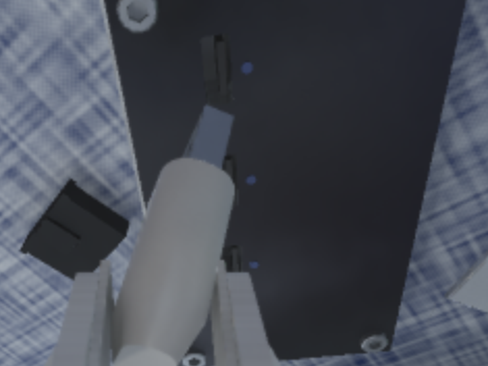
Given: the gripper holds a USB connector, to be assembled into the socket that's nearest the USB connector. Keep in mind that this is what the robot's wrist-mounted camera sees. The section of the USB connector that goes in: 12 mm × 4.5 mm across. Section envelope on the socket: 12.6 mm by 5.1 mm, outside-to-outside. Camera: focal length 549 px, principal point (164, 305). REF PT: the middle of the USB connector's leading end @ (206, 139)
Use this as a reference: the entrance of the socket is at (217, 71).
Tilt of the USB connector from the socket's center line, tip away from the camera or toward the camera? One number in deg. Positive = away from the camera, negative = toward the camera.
-11
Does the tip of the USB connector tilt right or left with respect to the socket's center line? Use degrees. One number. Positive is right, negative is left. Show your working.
Tip at (206, 139)
30 mm back along its center line: (160, 304)
If it were straight, that would be at (221, 269)
The difference has a component of 69.4 px left
At about 8.56 px/mm, that's 69.4 / 8.56 = 8.1 mm
Its tail end leans asin(8.1 / 30) = 16° that way, so its tip points right
So: 16
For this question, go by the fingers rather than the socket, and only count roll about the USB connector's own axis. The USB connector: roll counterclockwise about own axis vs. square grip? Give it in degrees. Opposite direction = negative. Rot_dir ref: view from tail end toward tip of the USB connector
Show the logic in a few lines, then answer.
Across its tip, its midline runs from (192, 134) to (219, 145)
Square in the fingers, that would run from (191, 137) to (220, 142)
So it's rolled about 16° clockwise
So: -16
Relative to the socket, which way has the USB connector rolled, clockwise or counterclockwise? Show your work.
Across its tip, its midline runs from (192, 134) to (219, 145)
Matched to the socket, that would run from (191, 139) to (220, 140)
So it's rolled about 26° clockwise
So: clockwise
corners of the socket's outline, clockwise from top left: (200, 37), (229, 33), (233, 102), (206, 106)
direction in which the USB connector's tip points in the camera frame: [0.22, -0.83, 0.52]
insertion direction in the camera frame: [0.00, -0.69, 0.72]
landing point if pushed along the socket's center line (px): (198, 72)
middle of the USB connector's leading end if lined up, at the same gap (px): (229, 138)
